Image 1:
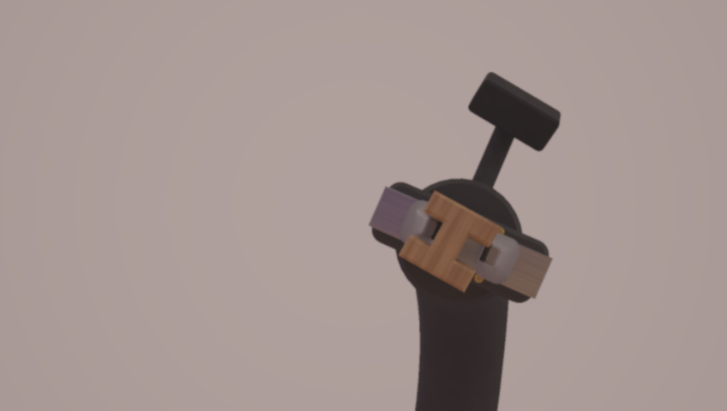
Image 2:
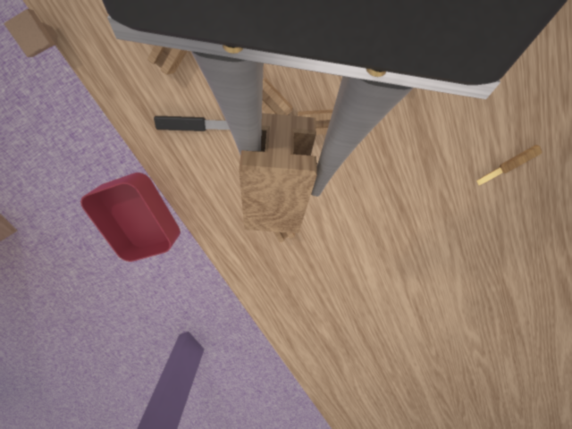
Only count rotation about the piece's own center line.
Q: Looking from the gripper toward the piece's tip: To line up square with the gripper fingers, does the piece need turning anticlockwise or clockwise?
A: Clockwise

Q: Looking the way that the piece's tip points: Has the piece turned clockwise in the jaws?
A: No

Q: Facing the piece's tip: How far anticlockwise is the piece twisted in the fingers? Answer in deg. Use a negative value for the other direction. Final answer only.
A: -5

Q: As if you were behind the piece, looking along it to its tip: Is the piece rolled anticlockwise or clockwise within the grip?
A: Anticlockwise
